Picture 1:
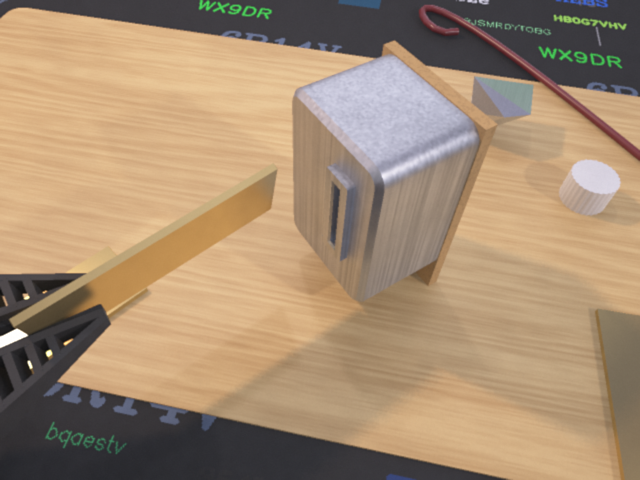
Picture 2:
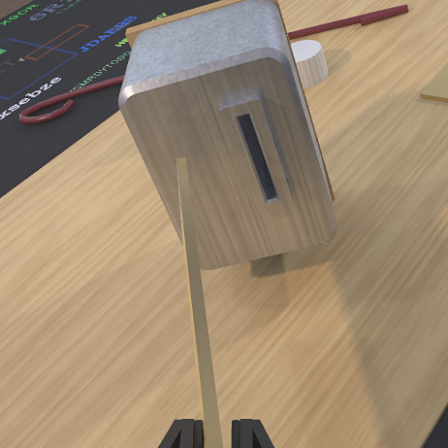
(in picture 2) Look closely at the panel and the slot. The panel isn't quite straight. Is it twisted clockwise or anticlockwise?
clockwise
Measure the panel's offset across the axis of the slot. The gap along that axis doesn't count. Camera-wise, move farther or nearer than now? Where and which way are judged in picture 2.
Nearer
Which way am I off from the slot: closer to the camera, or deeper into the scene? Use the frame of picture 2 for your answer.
Deeper into the scene.
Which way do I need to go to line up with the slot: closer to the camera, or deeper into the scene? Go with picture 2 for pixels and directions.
Closer to the camera.
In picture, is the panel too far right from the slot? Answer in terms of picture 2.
No
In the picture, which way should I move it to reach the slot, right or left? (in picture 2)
right
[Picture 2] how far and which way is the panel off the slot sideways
20 mm left
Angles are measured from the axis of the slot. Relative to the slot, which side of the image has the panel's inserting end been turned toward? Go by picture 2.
Left
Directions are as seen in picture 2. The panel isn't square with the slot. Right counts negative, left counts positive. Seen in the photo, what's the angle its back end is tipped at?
-7°
